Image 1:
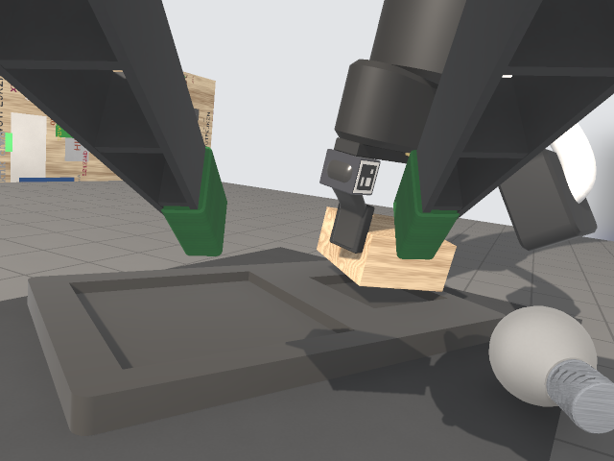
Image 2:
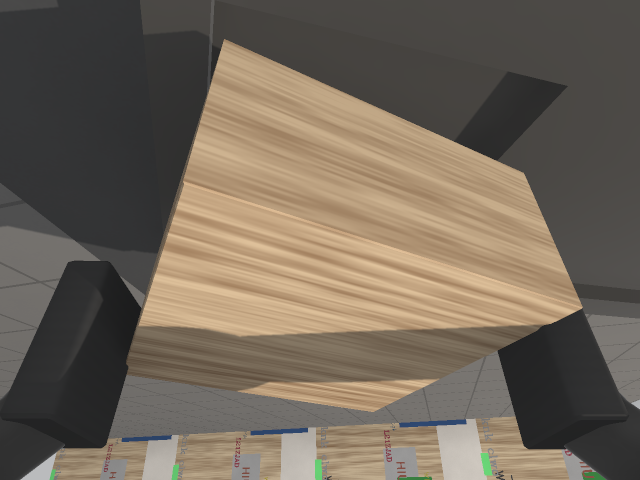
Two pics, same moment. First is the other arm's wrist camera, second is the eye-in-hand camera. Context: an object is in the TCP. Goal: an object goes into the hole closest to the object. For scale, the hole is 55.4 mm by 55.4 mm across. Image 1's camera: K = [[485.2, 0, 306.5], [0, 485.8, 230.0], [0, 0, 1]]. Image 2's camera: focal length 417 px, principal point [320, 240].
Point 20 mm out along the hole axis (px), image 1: [381, 253]
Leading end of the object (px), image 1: [376, 270]
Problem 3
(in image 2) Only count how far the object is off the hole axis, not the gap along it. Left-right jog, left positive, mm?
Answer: -6 mm
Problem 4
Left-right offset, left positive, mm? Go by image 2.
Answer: 6 mm
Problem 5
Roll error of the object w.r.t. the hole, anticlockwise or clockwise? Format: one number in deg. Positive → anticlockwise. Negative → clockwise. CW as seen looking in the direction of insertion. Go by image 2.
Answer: -11
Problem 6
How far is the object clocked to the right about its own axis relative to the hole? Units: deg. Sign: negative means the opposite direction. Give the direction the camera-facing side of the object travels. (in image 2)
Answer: 11
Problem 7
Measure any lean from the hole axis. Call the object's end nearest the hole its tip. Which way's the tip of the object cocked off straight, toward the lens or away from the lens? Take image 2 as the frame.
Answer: Away
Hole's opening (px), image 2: [348, 169]
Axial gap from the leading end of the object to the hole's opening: 8 mm
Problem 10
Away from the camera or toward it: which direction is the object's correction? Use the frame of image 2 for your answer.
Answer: Toward the camera.
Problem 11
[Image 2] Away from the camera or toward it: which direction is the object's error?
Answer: Away from the camera.
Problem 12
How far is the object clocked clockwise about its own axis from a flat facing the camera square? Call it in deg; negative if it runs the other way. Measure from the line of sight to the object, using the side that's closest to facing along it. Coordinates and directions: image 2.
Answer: 26
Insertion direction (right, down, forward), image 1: [-0.11, 0.98, 0.16]
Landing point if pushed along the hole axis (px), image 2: [318, 185]
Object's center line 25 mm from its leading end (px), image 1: [388, 228]
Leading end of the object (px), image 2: [319, 218]
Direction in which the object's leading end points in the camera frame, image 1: [-0.23, 0.95, 0.23]
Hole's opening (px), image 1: [377, 287]
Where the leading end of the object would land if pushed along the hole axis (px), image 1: [374, 283]
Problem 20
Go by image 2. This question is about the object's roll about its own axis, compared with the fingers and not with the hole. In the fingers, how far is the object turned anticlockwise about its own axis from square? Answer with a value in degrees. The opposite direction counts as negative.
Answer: -26
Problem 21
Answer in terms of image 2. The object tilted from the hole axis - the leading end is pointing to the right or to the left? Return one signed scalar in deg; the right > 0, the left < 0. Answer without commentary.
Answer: 1
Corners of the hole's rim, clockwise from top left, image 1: [308, 277], [379, 271], [448, 298], [374, 308]
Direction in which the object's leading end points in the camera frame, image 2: [0.00, -0.79, 0.62]
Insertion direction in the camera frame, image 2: [-0.02, -0.87, 0.50]
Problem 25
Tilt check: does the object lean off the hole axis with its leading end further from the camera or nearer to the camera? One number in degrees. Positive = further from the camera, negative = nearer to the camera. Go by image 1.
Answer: 3
